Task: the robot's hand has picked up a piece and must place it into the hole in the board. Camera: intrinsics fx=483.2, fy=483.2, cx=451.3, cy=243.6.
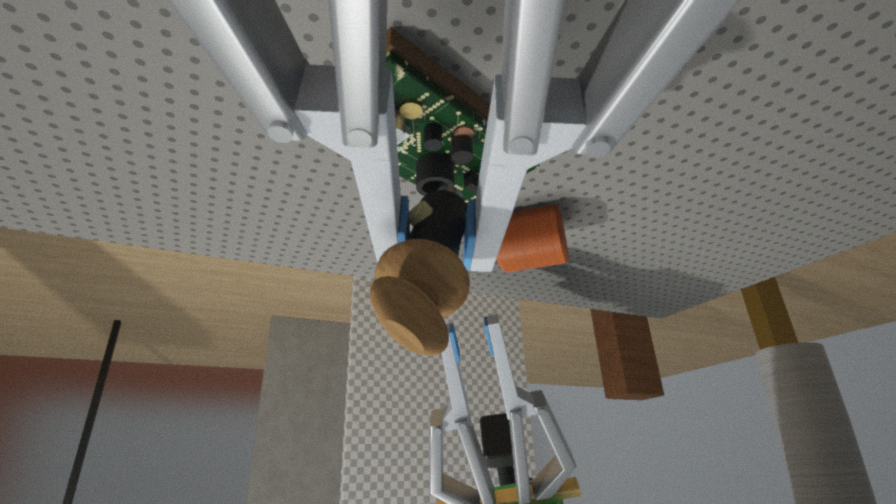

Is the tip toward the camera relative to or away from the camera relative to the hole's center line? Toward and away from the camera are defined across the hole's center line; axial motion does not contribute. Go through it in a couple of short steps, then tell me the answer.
Tip at (449, 197), hole at (435, 187)
Gap along the axis ≈ 19.4 mm
Pushed straight in, it lands at (447, 149)
Its miss has a component of 38.0 px toward the camera
Scale that way ≈ 1.58 px/mm
Offset = 38.0 / 1.58 = 24.1 mm
Answer: Toward
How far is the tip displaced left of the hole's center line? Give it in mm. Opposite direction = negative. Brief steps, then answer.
Tip at (449, 197), hole at (435, 187)
Gap along the axis ≈ 19.4 mm
Pushed straight in, it lands at (447, 149)
Its miss has a component of 13.0 px right
Scale that way ≈ 2.72 px/mm
Offset = 13.0 / 2.72 = 4.8 mm
Answer: -4.8
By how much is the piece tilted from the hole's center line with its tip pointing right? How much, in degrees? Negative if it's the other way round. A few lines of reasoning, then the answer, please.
Tip at (449, 197)
50 mm back along its center line: (416, 298)
If it were straight, that would be at (455, 348)
The difference has a component of 35.6 px left
At about 3.8 px/mm, that's 35.6 / 3.8 = 9.4 mm
Its rear end leans asin(9.4 / 50) = 11° that way, so its tip points right
Answer: 11
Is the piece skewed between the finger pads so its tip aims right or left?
Right
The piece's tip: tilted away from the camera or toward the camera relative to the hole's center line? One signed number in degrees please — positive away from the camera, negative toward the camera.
29
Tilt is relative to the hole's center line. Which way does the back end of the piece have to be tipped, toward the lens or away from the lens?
Away from the lens
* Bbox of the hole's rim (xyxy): [422, 180, 448, 194]
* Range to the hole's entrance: 19.0 cm
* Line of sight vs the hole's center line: 57 degrees
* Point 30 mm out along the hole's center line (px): (437, 257)
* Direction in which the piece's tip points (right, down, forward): [0.16, -0.57, 0.81]
